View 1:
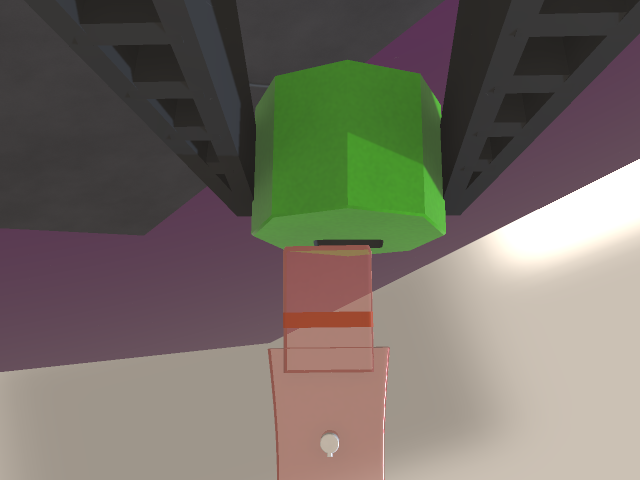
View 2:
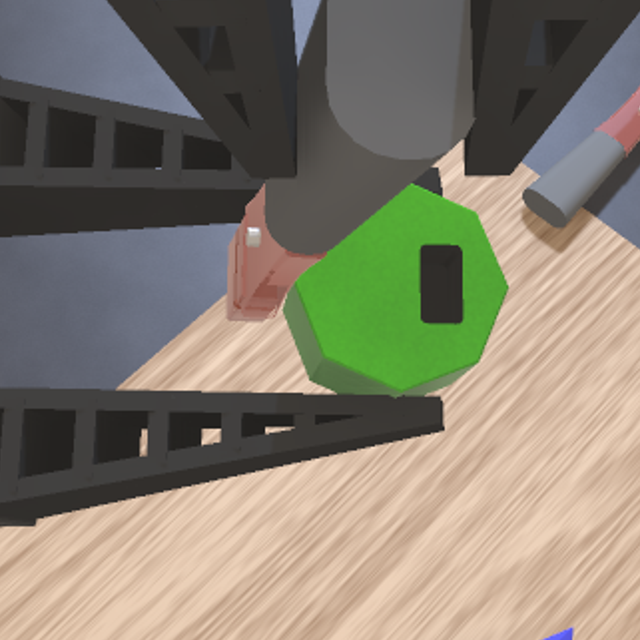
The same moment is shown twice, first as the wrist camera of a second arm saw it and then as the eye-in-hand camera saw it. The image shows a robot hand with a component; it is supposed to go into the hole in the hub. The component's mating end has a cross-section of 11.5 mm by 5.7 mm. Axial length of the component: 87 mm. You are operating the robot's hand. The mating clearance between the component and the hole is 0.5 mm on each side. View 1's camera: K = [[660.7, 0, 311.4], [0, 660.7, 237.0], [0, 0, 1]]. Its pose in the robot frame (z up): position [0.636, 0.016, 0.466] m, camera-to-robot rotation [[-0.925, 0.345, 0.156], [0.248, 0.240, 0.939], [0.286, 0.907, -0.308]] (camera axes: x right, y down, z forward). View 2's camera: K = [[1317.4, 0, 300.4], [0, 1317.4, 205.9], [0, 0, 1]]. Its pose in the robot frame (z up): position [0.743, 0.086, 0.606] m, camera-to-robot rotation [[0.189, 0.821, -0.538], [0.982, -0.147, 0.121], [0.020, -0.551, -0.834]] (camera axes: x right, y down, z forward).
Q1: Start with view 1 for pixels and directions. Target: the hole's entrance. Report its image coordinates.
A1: (348, 244)

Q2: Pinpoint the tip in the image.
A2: (327, 248)

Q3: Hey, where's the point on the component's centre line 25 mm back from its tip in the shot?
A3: (330, 441)

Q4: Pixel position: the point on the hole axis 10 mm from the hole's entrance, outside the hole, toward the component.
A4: (348, 299)

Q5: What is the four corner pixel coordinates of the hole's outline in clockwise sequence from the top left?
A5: (312, 239), (383, 239), (382, 248), (314, 248)

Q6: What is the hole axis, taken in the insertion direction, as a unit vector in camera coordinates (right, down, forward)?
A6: [0.01, -0.97, 0.25]

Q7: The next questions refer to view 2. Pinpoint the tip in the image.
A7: (246, 283)

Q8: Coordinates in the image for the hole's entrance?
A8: (441, 283)

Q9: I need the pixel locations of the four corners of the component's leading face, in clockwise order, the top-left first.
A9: (229, 245), (265, 248), (263, 321), (226, 319)

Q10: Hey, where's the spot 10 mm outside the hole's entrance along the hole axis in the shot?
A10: (453, 268)

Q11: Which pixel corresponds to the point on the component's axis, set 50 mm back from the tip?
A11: (314, 178)

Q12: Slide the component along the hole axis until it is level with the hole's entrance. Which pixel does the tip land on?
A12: (244, 294)

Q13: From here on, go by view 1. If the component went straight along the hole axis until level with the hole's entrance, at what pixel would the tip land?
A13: (327, 192)

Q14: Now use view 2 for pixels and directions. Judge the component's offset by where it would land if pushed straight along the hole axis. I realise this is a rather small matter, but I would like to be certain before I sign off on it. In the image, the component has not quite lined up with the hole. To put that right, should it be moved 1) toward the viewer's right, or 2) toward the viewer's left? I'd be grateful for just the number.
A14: 1

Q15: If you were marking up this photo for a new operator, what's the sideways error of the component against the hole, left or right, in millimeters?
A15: Left, 30 mm

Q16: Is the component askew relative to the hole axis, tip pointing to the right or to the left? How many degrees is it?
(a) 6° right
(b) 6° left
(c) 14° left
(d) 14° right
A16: b

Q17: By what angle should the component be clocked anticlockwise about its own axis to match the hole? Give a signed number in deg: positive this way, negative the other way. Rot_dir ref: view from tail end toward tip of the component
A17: 0

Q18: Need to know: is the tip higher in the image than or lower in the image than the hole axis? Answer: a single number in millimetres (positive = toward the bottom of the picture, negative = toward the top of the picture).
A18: 2

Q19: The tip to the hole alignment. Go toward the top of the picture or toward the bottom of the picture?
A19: up

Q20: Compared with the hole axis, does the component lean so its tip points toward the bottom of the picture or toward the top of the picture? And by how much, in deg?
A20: down, 1°

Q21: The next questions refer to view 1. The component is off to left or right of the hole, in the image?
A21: Left

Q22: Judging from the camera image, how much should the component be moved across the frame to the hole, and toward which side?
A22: 3 mm toward the right
